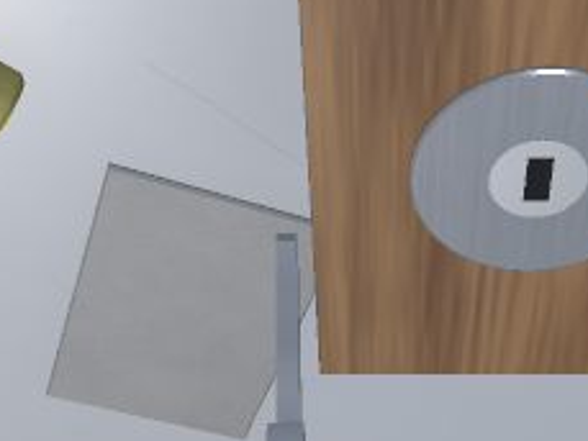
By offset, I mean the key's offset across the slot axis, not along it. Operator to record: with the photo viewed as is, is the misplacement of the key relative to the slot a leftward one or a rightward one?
Leftward
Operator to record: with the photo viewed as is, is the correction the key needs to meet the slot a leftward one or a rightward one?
Rightward
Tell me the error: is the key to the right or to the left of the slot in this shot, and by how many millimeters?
To the left, 31.4 millimeters
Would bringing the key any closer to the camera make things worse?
No
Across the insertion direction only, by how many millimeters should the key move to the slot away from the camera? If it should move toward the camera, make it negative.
-4.9 mm
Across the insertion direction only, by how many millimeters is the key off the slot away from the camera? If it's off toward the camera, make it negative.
+4.9 mm
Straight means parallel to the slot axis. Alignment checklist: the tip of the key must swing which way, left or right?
right
